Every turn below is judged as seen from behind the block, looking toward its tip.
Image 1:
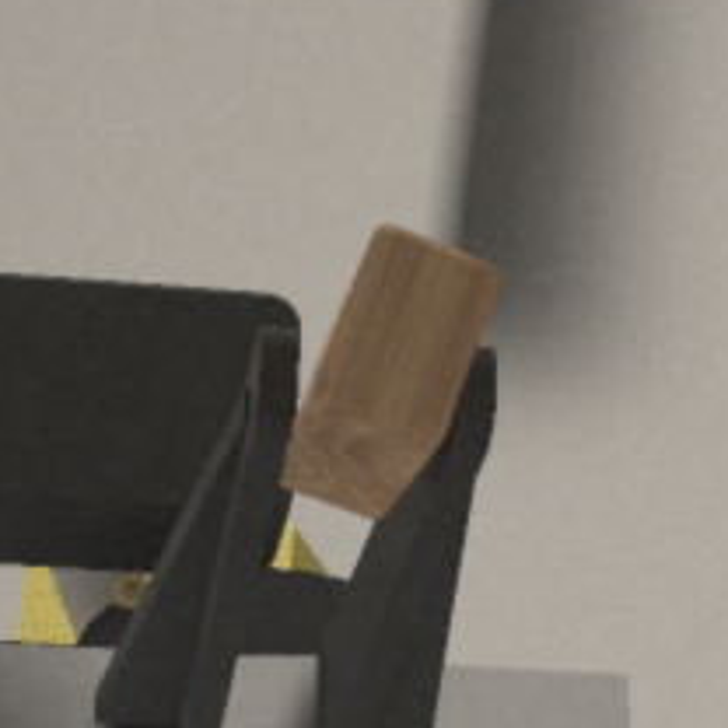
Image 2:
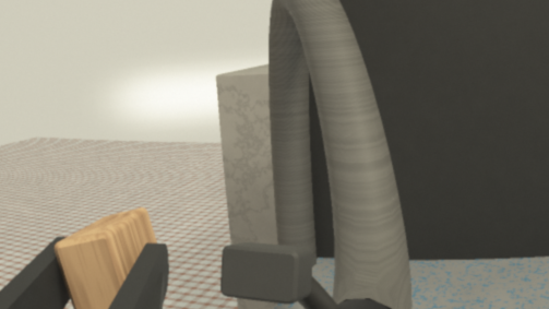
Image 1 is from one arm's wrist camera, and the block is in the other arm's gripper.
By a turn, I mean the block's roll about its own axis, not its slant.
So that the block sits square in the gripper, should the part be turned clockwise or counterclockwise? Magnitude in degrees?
17° clockwise
